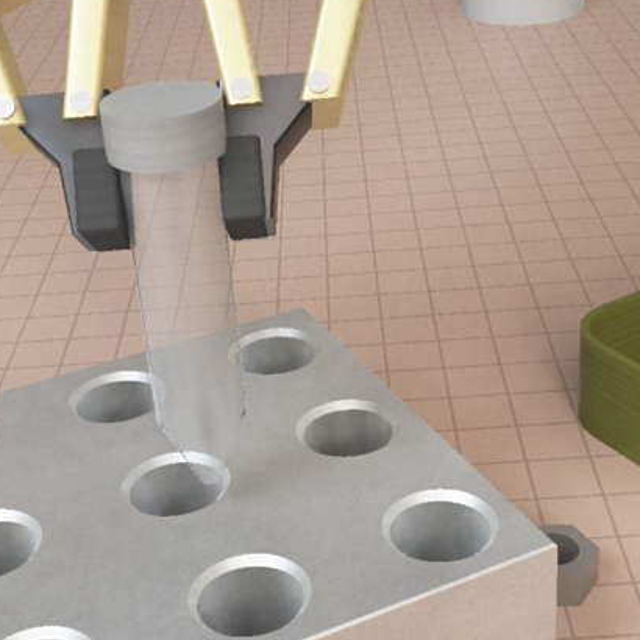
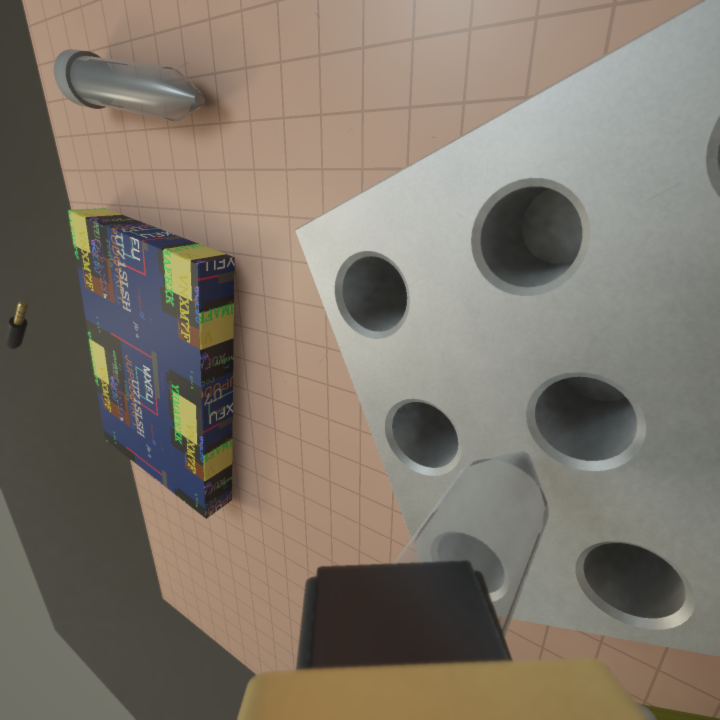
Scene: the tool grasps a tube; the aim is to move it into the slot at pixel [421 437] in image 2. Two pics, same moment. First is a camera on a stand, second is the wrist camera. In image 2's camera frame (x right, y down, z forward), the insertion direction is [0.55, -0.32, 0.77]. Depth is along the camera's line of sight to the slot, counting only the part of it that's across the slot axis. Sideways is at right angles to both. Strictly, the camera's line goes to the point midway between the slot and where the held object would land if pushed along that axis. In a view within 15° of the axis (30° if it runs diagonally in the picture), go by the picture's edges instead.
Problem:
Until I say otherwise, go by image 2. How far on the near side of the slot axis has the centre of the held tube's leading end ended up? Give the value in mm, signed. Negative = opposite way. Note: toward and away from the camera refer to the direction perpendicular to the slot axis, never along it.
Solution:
20.9
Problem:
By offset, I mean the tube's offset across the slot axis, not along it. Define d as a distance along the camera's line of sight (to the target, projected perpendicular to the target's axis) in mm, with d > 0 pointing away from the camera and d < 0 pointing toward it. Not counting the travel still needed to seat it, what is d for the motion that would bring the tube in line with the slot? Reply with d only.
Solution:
20.9
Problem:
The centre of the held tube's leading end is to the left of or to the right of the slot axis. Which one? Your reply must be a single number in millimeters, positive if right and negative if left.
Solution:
23.7
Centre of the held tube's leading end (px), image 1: [210, 477]
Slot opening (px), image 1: [249, 593]
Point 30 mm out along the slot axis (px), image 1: [235, 472]
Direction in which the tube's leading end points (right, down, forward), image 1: [0.07, 0.89, 0.46]
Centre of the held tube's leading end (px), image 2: [521, 459]
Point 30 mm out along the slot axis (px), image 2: [367, 493]
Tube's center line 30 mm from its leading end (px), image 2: [479, 537]
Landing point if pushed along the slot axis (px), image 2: [530, 443]
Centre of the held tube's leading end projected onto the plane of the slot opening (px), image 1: [214, 507]
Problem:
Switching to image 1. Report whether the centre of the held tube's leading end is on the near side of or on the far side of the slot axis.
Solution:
Far side
